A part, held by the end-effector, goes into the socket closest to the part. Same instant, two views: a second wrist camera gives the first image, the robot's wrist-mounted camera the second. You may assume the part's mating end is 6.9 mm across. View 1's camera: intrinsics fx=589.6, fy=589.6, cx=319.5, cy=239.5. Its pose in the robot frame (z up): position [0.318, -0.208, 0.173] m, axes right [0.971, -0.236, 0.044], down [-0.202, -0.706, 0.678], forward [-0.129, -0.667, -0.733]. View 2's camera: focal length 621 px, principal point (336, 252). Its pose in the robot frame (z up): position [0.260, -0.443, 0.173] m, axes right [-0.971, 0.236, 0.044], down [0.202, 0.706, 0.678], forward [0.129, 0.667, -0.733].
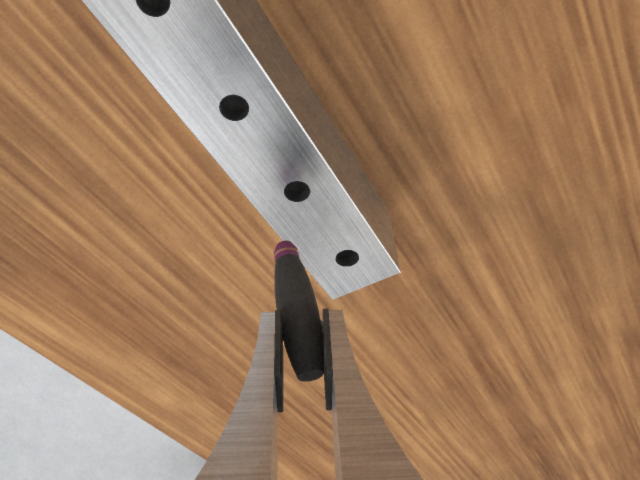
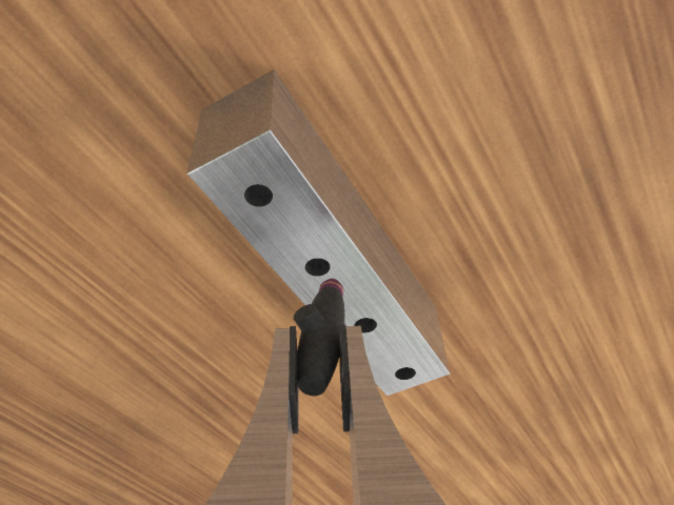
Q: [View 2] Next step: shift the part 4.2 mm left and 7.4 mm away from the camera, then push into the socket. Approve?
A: Not yet. Swing the part's back end 9 degrees right and 11 degrees away from the camera, pivoting on its leading end. Then make that move, and guide it straight in.
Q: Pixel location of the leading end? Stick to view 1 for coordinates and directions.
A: (284, 245)
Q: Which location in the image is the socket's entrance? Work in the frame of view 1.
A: (297, 191)
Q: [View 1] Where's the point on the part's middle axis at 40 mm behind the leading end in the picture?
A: (310, 374)
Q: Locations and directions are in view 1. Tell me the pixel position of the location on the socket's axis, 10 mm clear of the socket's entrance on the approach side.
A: (297, 213)
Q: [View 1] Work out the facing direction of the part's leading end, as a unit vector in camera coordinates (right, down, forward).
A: [-0.20, -0.79, 0.58]
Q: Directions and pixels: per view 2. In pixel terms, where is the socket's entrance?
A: (317, 267)
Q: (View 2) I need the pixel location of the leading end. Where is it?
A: (332, 285)
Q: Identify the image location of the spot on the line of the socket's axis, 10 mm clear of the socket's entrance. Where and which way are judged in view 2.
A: (318, 290)
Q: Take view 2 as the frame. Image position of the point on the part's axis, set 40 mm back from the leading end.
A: (312, 384)
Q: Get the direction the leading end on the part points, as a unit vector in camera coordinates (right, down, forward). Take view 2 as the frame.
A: [0.11, -0.53, 0.84]
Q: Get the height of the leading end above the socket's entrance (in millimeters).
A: 15.2 mm
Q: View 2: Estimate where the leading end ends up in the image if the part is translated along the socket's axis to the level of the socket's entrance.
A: (330, 249)
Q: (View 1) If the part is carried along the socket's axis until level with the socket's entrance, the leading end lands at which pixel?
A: (284, 211)
